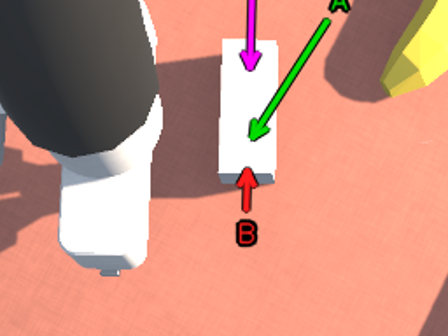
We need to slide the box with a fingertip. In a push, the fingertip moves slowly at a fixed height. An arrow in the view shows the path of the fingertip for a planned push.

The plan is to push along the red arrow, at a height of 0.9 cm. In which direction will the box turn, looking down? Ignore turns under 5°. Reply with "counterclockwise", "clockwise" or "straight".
straight
